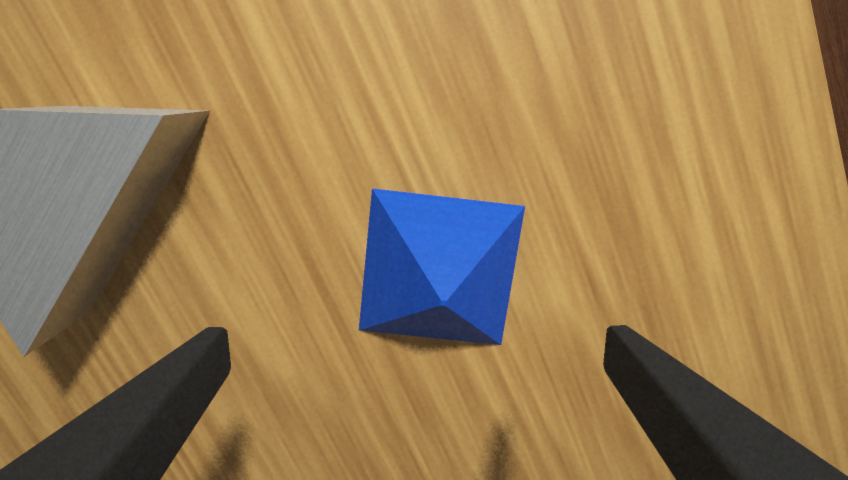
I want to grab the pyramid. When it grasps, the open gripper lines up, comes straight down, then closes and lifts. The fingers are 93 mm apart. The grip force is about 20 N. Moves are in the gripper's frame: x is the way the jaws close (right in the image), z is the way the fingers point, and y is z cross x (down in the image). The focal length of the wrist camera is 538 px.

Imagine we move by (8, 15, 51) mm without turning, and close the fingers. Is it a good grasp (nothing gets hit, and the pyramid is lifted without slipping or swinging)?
No
